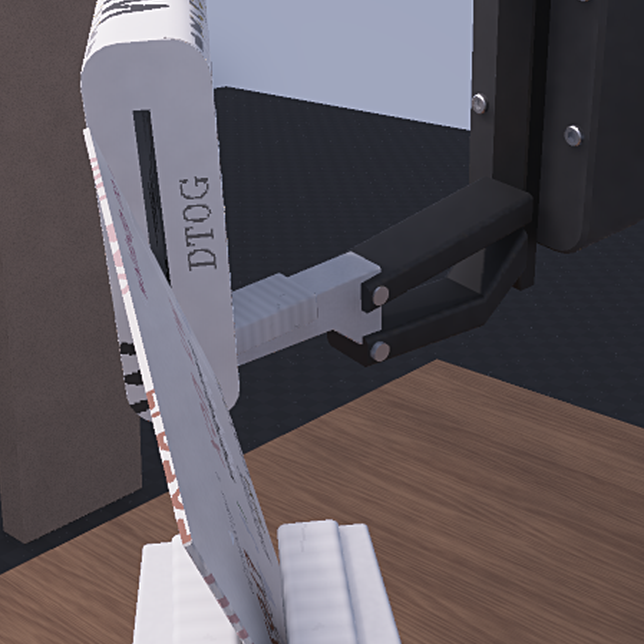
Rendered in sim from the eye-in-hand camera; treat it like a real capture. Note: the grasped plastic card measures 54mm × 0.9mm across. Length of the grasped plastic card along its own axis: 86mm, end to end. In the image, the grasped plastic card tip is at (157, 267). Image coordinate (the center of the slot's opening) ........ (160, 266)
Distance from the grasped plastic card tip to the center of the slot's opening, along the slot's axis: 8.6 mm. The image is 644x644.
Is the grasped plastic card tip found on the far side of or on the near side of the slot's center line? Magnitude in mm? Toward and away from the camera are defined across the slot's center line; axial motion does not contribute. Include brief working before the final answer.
Tip at (157, 267), slot at (160, 266)
Gap along the axis ≈ 8.6 mm
Pushed straight in, it lands at (157, 243)
Its miss has a component of 23.4 px to the near side
Scale that way ≈ 5.3 px/mm
Offset = 23.4 / 5.3 = 4.4 mm
Answer: 4.4 mm to the near side
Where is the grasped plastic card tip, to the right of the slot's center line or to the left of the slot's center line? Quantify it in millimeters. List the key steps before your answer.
Tip at (157, 267), slot at (160, 266)
Gap along the axis ≈ 8.6 mm
Pushed straight in, it lands at (157, 243)
Its miss has a component of 3.4 px left
Scale that way ≈ 5.98 px/mm
Offset = 3.4 / 5.98 = 0.6 mm
Answer: 0.6 mm left
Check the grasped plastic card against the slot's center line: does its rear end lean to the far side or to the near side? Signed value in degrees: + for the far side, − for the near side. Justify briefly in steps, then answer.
Tip at (157, 267)
50 mm back along its center line: (217, 472)
If it were straight, that would be at (151, 455)
The difference has a component of 20.2 px to the far side
At about 6.45 px/mm, that's 20.2 / 6.45 = 3.1 mm
Its rear end leans asin(3.1 / 50) = 4° that way, so its tip points to the near side
Answer: 4
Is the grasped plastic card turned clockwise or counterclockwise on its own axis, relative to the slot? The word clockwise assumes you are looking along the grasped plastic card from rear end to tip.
Counterclockwise
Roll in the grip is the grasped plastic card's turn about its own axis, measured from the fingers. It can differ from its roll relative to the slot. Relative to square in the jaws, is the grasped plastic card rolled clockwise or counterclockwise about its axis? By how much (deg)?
17° counterclockwise
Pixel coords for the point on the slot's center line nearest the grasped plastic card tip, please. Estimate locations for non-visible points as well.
(159, 291)
